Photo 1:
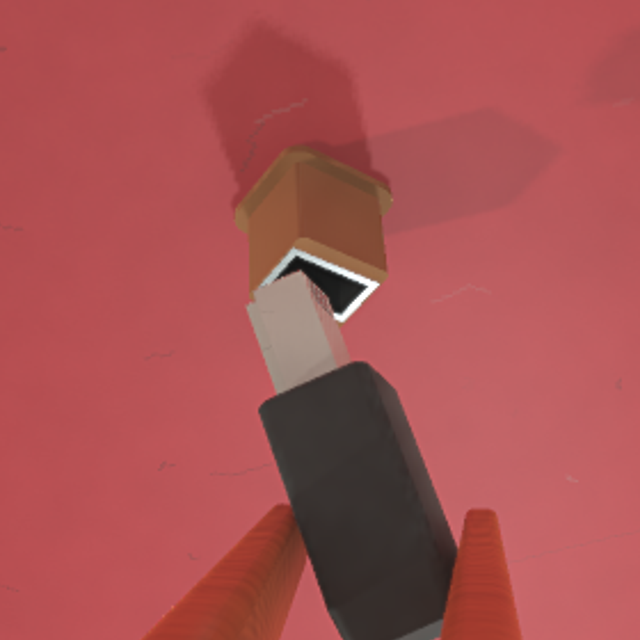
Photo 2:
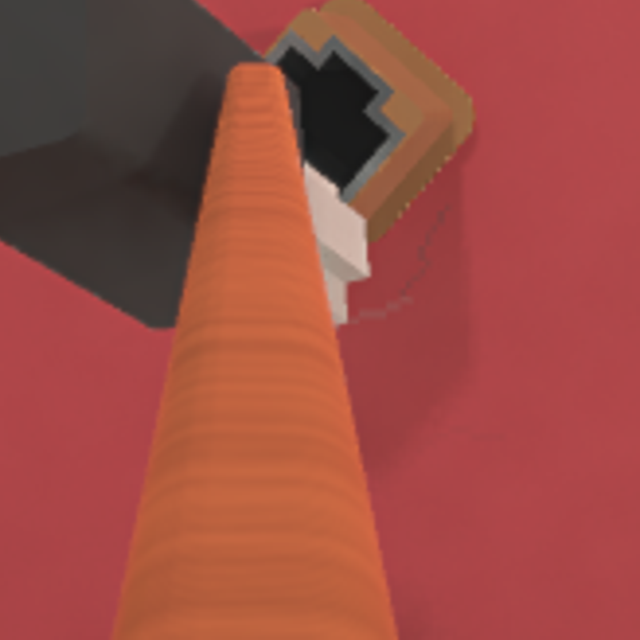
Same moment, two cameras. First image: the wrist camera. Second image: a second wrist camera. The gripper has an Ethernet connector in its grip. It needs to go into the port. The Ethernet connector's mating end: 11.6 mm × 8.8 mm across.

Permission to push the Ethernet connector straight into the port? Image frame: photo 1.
Not yet. Tilt the Ethernet connector's back end 16 deg left and 20 deg to the near side, pivoting on its tip. Twist it 36 deg counterclockwise, as seen from its back end. Shift the Ethernet connector 3.8 mm right and 11.2 mm to the far side. Then push it straight in.
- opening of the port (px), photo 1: x=318, y=285
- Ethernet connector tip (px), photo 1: x=290, y=293
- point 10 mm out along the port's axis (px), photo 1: x=322, y=337
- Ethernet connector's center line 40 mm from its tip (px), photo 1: x=397, y=581
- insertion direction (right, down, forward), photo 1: [-0.18, -0.72, 0.67]
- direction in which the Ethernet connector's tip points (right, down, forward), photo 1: [-0.39, -0.87, 0.31]
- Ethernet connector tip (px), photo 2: x=308, y=263
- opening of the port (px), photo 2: x=314, y=120
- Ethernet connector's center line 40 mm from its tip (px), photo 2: x=57, y=85
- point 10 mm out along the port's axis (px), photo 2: x=287, y=121
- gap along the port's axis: 12.0 mm
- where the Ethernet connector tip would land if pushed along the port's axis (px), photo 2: x=339, y=253
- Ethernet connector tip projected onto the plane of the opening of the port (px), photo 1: x=288, y=230
